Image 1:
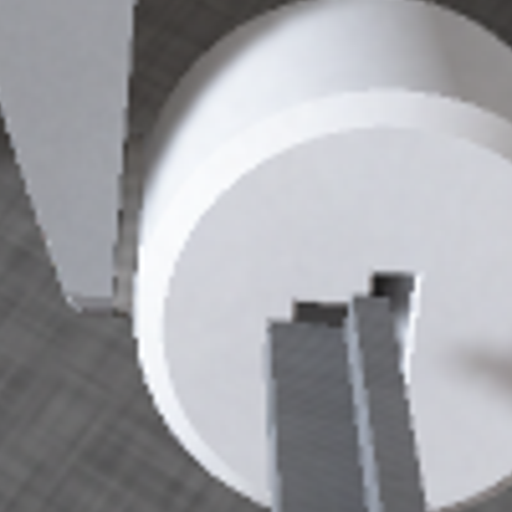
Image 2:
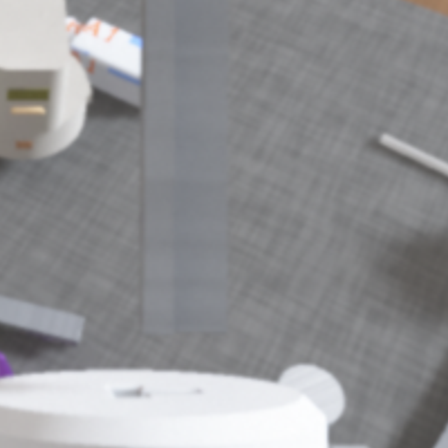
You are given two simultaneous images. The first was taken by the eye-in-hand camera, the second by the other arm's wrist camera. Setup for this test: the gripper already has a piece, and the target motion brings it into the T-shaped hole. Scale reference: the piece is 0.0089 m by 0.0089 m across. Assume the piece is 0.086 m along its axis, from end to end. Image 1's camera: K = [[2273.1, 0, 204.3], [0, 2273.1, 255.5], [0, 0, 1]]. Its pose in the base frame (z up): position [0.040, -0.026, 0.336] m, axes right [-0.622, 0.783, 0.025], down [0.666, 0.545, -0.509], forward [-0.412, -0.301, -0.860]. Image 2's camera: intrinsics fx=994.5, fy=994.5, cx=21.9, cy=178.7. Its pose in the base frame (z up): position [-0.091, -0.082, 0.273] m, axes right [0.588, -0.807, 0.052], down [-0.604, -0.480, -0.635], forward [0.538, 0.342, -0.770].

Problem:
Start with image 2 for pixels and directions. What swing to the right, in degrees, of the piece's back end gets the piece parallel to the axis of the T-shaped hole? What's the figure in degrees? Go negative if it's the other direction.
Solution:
-1
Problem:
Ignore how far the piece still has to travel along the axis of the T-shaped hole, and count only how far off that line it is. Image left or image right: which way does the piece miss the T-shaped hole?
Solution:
Image right
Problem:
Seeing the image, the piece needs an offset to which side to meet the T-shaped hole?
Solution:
The left
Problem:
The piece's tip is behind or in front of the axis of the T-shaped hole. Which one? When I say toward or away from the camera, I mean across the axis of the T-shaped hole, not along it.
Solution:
in front
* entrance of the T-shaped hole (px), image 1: (352, 325)
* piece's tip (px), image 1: (323, 341)
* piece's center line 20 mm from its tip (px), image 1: (336, 466)
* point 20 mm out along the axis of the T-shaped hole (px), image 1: (371, 446)
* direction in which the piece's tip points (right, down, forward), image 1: [0.00, -0.40, 0.92]
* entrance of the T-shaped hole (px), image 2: (154, 390)
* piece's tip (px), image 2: (183, 331)
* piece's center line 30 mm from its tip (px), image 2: (184, 51)
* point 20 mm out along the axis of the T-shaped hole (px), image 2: (153, 204)
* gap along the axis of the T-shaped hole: 6 mm
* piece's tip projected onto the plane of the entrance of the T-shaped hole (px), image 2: (183, 392)
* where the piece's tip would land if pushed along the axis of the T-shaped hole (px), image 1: (318, 306)
